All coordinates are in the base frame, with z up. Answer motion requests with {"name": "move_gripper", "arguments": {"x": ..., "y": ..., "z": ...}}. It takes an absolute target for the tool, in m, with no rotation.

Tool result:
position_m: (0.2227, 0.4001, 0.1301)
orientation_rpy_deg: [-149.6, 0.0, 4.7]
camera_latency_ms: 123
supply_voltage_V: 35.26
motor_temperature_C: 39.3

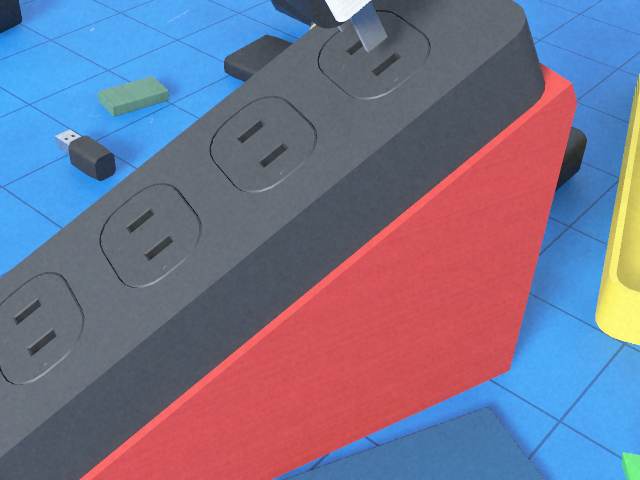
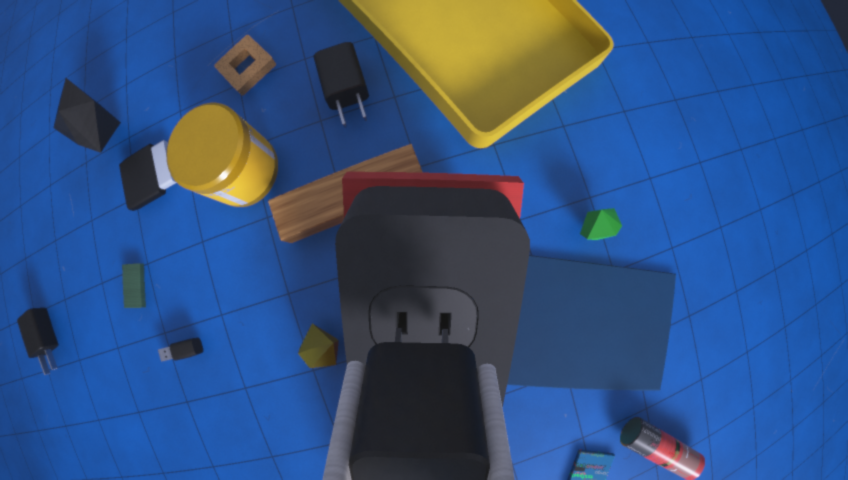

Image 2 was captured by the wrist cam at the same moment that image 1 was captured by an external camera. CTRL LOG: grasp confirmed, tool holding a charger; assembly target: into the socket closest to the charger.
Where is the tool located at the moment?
(0.2227, 0.4001, 0.1301)
